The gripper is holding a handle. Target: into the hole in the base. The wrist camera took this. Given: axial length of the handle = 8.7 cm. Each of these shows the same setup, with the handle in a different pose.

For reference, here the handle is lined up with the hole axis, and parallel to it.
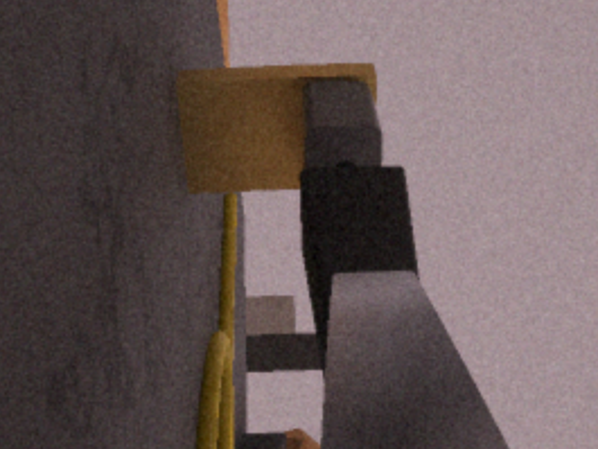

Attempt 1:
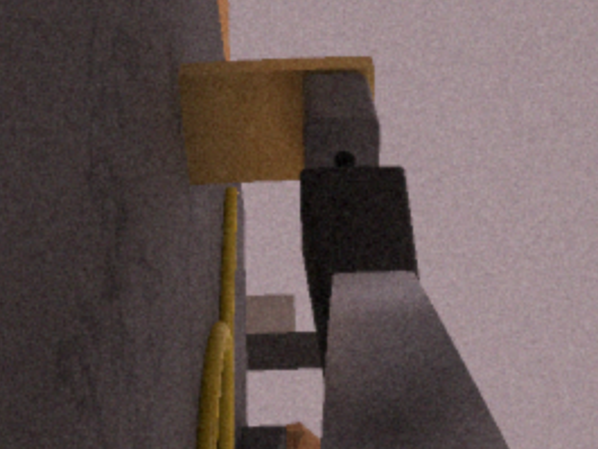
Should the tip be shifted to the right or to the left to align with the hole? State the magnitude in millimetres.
0.0 mm

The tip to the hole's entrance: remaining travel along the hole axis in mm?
5.6 mm

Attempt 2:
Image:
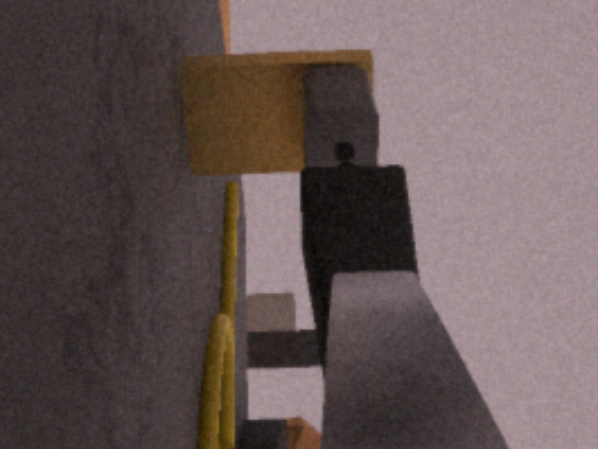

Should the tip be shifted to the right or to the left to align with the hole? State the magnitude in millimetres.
right, 0.2 mm

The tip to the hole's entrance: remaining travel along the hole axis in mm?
10.6 mm

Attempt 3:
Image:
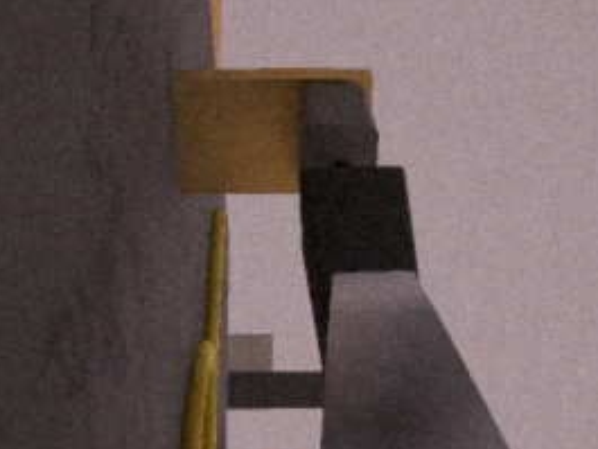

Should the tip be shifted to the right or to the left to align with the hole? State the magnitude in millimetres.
left, 1.3 mm

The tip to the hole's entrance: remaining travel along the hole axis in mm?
0.5 mm

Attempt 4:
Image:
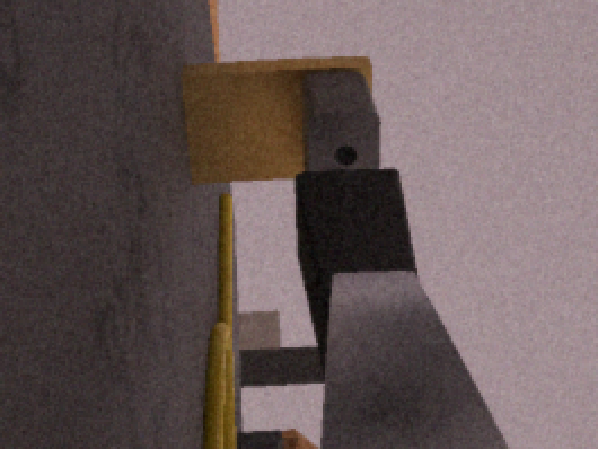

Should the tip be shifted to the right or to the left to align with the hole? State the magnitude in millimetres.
right, 3.0 mm

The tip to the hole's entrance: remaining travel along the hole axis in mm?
12.0 mm

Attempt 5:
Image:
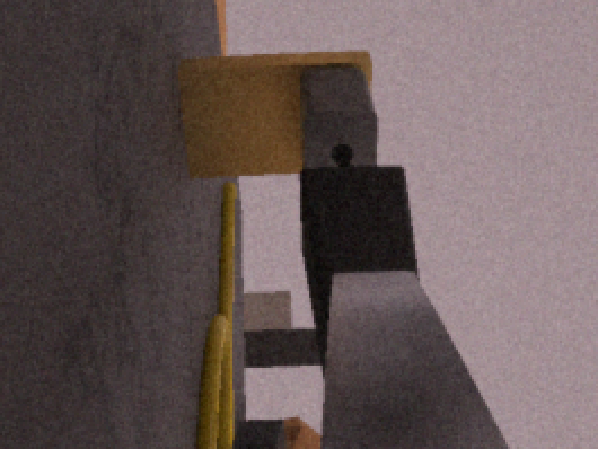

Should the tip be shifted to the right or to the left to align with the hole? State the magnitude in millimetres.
left, 0.1 mm

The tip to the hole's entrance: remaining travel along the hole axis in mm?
9.6 mm
